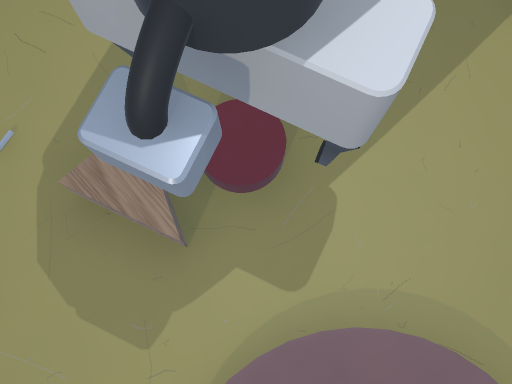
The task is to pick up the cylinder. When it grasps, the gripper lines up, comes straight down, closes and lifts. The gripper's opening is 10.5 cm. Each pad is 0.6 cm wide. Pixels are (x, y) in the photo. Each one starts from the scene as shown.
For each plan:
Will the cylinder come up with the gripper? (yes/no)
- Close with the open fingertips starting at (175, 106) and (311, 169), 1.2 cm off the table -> yes
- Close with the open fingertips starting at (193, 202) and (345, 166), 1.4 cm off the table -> no
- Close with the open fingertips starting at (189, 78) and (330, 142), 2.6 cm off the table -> no
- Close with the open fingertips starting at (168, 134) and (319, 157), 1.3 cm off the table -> yes
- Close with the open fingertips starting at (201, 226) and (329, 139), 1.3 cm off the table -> no
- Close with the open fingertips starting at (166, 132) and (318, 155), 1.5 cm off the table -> yes
